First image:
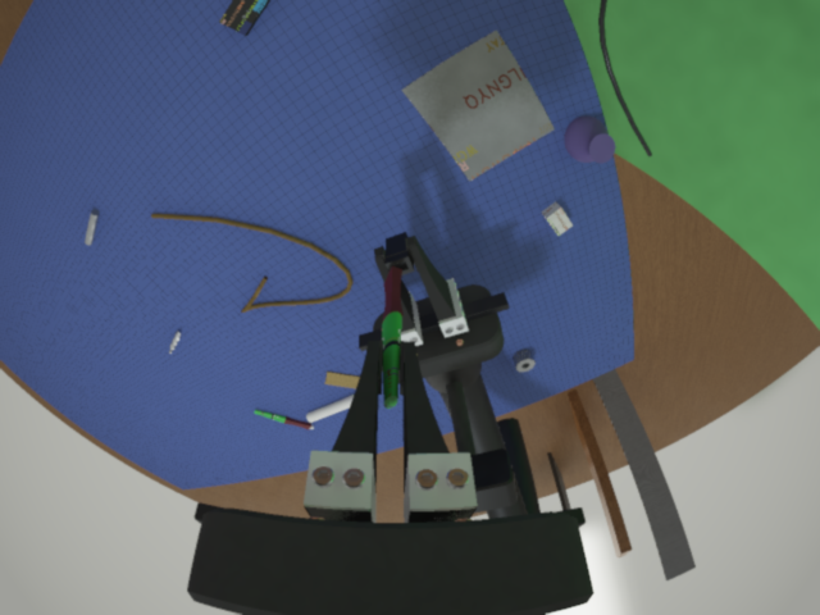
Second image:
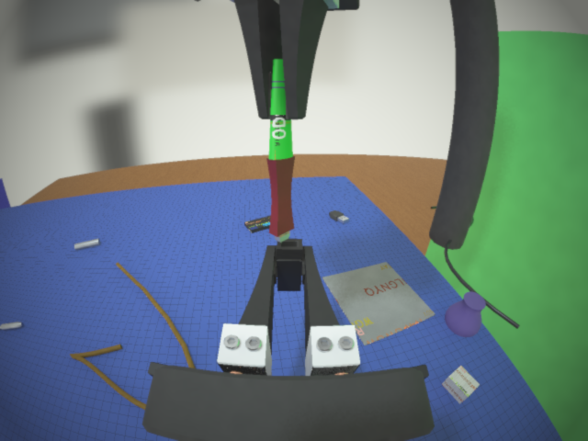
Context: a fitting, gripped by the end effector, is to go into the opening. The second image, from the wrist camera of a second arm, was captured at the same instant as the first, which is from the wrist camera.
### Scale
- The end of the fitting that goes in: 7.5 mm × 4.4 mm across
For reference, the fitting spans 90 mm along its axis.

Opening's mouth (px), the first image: (399, 267)
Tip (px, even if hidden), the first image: (393, 272)
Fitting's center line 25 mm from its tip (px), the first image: (392, 298)
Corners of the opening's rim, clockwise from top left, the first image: (391, 266), (405, 261), (408, 269), (394, 273)
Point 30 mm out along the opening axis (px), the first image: (401, 300)
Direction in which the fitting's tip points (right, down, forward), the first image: [-0.03, -0.62, 0.79]
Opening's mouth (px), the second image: (289, 243)
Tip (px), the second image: (282, 239)
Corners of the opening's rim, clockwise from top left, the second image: (281, 240), (297, 241), (297, 246), (281, 246)
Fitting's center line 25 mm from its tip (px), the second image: (281, 195)
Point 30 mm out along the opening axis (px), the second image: (290, 191)
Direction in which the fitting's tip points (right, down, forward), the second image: [-0.01, 0.90, 0.43]
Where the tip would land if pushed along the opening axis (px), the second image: (282, 243)
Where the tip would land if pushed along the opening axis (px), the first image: (393, 269)
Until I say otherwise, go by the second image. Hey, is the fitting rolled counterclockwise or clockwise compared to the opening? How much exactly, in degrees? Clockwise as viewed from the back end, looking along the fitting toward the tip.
Counterclockwise, 47.3°
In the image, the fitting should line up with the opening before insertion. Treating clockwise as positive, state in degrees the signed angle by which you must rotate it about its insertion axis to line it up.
+47.3°
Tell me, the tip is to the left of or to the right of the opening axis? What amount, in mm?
Left, 4.1 mm
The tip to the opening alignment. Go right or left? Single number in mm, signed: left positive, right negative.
-4.1
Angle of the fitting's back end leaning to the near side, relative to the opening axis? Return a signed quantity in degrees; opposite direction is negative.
-2.1
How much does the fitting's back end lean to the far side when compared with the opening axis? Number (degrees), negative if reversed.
2.1
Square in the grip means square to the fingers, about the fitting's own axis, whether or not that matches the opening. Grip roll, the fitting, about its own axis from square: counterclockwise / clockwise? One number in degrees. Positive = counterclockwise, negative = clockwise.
-20.4
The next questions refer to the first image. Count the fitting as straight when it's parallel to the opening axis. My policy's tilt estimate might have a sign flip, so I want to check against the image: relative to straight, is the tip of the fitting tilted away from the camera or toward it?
The tip is tilted away from the camera.
